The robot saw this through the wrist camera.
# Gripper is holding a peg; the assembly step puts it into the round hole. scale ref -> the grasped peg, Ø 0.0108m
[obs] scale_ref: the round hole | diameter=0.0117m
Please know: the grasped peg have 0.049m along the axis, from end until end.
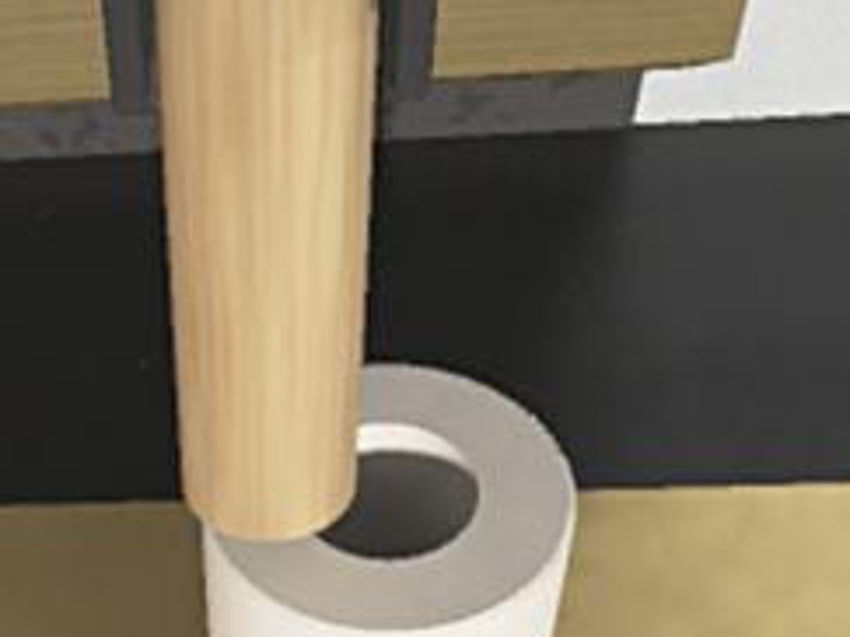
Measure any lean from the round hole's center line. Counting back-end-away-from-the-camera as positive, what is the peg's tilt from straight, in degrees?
5 degrees
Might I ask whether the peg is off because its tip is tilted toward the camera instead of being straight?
Yes
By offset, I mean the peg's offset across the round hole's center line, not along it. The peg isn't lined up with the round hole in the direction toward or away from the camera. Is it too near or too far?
Too near
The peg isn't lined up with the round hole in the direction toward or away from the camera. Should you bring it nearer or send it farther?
Farther
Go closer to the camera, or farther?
Farther.
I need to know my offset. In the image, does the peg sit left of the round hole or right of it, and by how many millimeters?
Left of it, 7 mm
